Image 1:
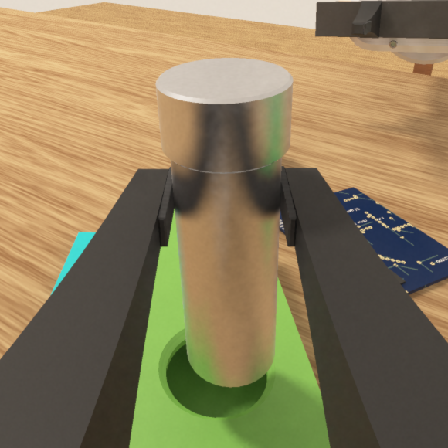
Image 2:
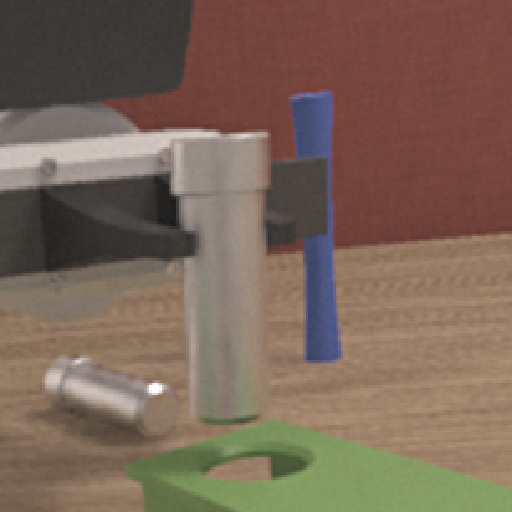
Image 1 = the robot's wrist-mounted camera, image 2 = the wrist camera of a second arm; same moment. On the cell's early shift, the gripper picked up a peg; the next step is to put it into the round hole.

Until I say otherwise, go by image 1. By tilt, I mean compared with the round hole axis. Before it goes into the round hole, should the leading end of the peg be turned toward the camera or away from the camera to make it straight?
toward
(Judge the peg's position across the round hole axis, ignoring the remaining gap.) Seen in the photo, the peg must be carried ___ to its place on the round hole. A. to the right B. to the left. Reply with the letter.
B
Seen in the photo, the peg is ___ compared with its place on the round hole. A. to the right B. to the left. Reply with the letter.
A
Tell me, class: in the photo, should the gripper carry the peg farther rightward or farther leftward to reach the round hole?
It should carry it farther leftward.
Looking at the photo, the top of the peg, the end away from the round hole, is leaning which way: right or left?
left
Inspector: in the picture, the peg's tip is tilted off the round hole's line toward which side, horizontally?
Right
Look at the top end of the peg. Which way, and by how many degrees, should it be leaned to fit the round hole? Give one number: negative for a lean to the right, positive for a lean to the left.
-3°
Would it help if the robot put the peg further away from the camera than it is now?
Yes
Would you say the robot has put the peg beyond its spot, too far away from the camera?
No
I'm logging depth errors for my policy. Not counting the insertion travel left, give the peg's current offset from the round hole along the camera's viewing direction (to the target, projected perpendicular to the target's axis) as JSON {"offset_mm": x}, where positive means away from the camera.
{"offset_mm": -5}
